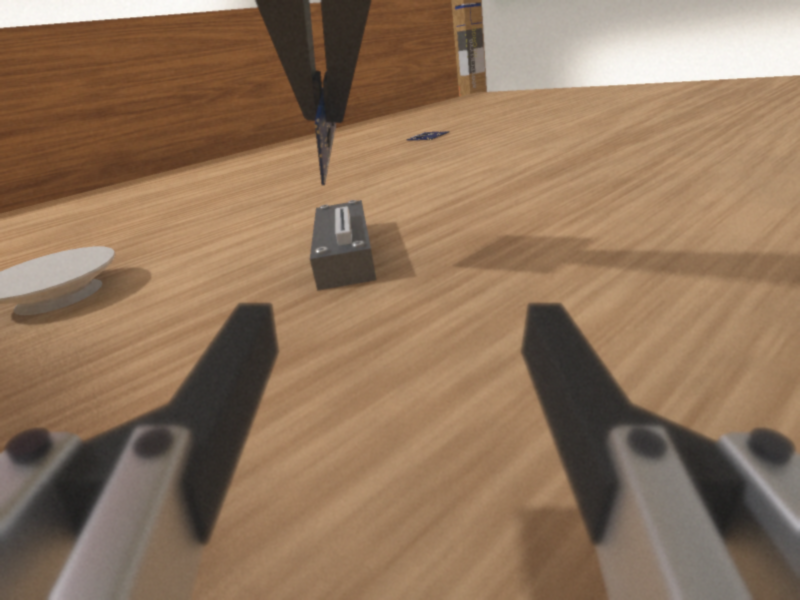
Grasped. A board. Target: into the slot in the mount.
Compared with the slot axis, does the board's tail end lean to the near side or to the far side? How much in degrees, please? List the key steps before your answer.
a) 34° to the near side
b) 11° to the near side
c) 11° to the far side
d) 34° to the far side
If it were straight, the board would be seen about 81° from end-on
It's seen about 47° from end-on
Its tail end leans 81 - 47 = 34° to the near side, so its bottom points to the far side
Answer: a

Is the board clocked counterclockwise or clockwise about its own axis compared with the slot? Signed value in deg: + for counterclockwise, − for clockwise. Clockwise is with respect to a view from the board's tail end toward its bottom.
-12

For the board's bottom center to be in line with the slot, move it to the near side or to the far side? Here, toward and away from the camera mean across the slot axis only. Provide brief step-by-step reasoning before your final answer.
Bottom at [329, 155], slot at [342, 218]
Gap along the axis ≈ 32.7 mm
Pushed straight in, it lands at [342, 222]
Its miss has a component of 3.8 px to the near side
Scale that way ≈ 0.58 px/mm
Offset = 3.8 / 0.58 = 6.6 mm
Answer: Far side

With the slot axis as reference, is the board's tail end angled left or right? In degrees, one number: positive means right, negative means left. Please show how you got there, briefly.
Bottom at [329, 155]
10 mm back along its center line: [327, 138]
If it were straight, that would be at [324, 133]
The difference has a component of 1.9 px right
At about 2.23 px/mm, that's 1.9 / 2.23 = 0.9 mm
Its tail end leans asin(0.9 / 10) = 5° that way, so its bottom points left
Answer: +5
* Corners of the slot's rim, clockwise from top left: [339, 208], [343, 208], [344, 230], [340, 231]
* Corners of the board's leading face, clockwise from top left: [332, 127], [335, 127], [325, 185], [321, 185]
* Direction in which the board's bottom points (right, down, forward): [-0.05, 0.52, 0.85]
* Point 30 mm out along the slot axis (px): [330, 158]
